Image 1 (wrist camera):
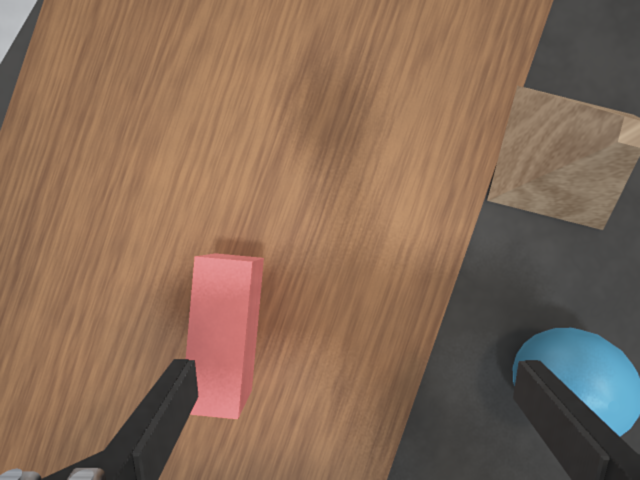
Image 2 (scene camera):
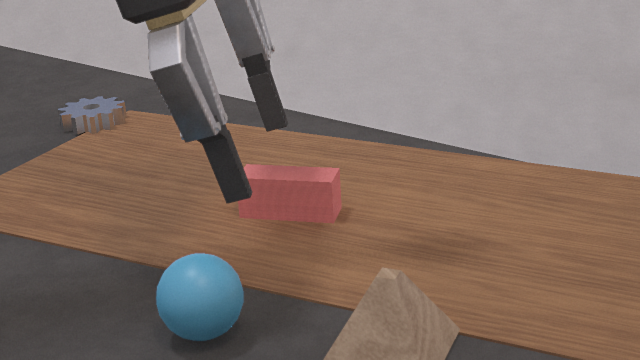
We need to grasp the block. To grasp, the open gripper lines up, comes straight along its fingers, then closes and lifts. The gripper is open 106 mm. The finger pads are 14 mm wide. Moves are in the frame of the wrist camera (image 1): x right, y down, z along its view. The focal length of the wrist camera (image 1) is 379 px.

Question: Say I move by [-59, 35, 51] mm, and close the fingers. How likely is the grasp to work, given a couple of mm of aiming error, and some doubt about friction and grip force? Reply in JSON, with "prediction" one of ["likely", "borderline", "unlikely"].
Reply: {"prediction": "unlikely"}
